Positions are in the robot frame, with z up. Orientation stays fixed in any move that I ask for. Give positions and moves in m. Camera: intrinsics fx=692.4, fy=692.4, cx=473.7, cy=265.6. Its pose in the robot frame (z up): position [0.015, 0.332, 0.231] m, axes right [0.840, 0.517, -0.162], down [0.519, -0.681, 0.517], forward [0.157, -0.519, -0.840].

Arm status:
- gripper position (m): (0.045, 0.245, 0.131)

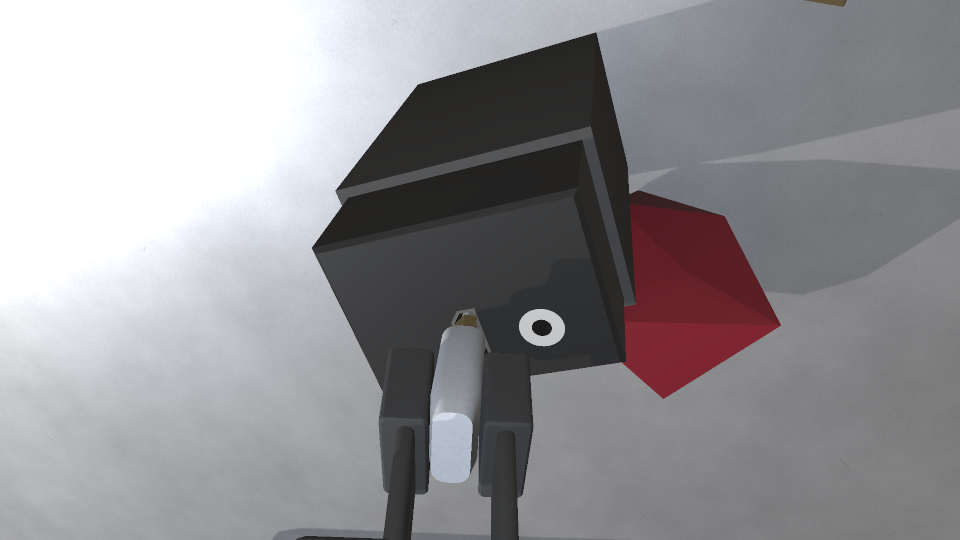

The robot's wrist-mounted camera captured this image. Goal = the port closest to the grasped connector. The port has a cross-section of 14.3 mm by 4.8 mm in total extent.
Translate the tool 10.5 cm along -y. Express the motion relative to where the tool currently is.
(0.000, -0.105, 0.000)
